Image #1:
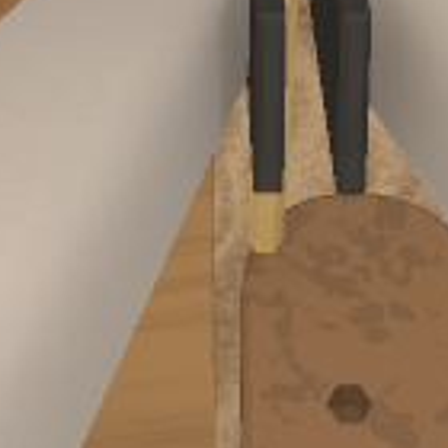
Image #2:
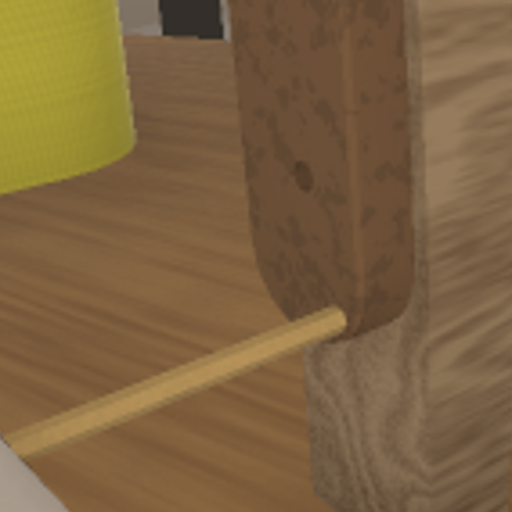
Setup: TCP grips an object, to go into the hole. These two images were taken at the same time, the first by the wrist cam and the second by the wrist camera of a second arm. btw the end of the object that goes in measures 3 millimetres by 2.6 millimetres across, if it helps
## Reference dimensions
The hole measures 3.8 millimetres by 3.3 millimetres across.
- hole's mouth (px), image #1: [349, 404]
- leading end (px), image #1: [265, 240]
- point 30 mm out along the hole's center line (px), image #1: [375, 192]
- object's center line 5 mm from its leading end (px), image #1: [267, 208]
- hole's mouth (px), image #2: [303, 176]
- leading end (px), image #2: [339, 318]
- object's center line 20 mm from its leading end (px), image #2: [178, 383]
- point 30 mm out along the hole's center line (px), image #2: [44, 258]
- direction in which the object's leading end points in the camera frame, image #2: [0.83, -0.32, 0.46]
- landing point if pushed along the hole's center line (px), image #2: [348, 314]
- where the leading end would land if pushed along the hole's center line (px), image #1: [264, 248]
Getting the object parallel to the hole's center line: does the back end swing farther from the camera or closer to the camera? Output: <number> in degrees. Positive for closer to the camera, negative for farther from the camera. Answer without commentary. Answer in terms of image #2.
0.3
